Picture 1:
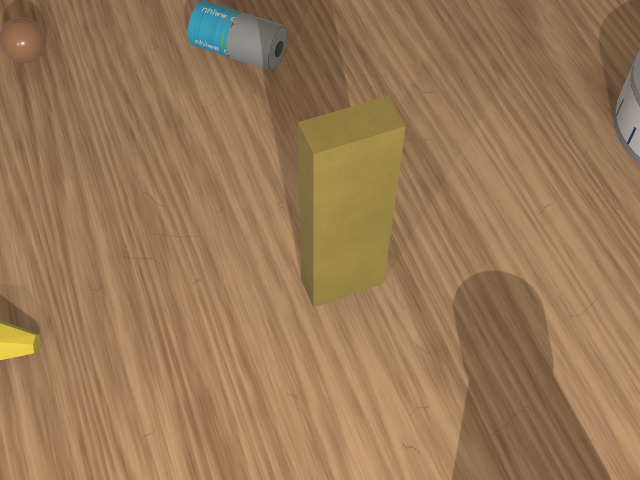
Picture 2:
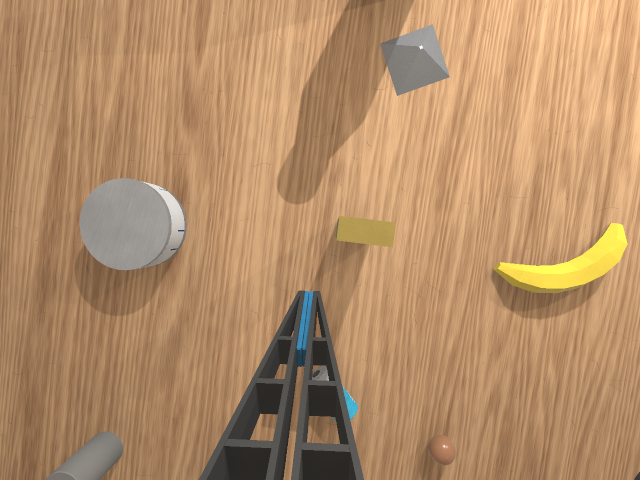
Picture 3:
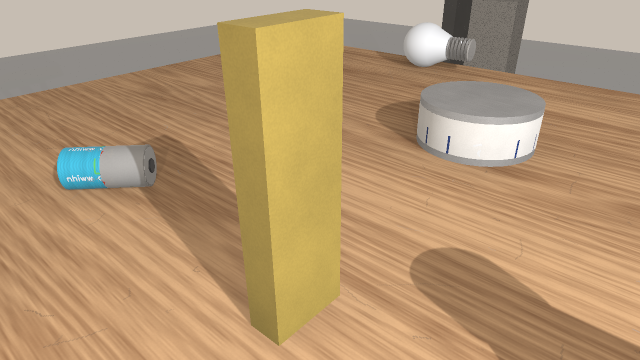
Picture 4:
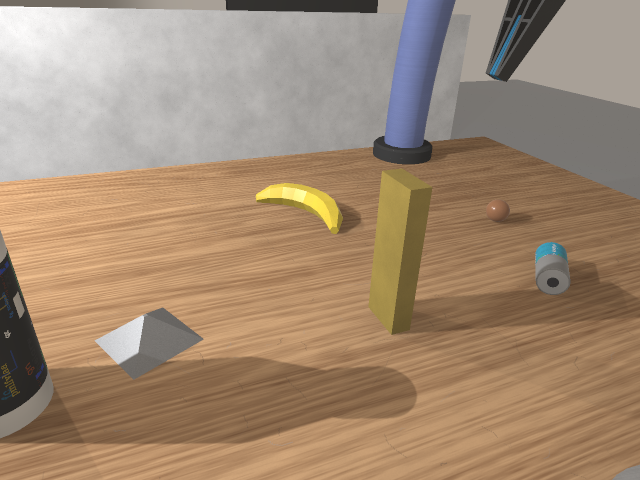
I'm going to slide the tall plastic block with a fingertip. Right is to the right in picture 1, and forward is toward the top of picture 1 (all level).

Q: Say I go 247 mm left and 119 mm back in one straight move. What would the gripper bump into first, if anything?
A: Nothing
